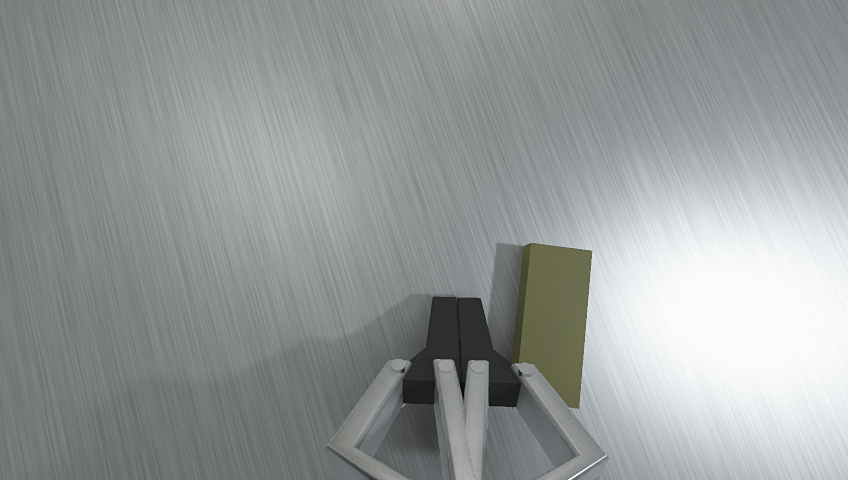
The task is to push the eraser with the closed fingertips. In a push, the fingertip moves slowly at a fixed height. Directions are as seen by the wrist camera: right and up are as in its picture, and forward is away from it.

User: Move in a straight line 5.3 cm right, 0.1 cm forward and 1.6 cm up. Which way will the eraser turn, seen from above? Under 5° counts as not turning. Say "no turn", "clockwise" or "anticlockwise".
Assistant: clockwise

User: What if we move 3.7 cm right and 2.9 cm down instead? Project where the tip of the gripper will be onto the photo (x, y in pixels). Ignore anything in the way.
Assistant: (546, 380)
